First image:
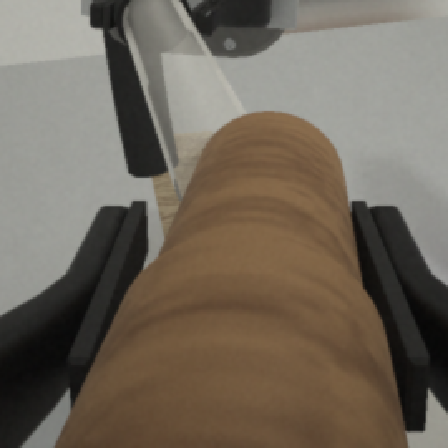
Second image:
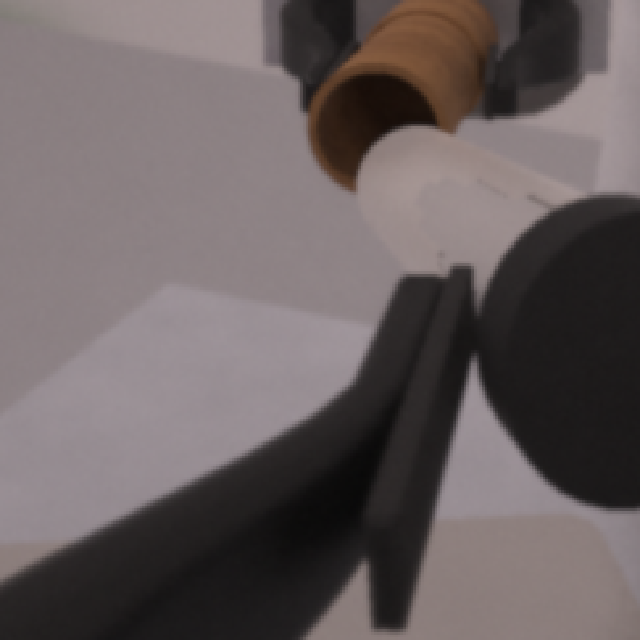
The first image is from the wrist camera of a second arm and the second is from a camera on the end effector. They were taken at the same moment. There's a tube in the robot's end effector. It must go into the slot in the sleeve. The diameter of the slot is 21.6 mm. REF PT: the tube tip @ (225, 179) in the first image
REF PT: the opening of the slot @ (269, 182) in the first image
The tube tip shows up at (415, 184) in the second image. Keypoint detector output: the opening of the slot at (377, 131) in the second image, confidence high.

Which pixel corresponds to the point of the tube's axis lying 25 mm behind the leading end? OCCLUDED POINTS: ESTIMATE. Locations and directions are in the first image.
(196, 114)

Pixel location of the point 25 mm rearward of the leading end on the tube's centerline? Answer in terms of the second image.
(449, 210)

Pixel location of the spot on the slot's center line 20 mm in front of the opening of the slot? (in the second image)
(348, 171)

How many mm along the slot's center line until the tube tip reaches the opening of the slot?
11.6 mm

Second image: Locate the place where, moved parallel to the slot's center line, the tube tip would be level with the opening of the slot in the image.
(427, 160)

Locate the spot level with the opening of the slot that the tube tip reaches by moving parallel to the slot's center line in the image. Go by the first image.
(217, 207)

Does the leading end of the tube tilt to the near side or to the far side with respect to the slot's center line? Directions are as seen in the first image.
Far side

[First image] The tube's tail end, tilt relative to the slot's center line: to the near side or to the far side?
Near side

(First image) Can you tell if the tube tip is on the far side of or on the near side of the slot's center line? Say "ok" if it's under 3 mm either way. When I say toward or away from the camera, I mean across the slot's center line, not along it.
Far side

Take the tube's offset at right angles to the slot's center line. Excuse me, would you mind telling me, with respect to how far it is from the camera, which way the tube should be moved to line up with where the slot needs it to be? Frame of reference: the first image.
Nearer the camera

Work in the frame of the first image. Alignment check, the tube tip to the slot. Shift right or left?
Right

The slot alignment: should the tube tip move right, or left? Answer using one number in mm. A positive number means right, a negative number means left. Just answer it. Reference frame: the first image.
7.8

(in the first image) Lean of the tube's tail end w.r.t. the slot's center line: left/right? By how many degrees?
23.7° left

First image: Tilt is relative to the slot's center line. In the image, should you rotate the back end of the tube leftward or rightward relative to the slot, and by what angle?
Rightward, 23.7°
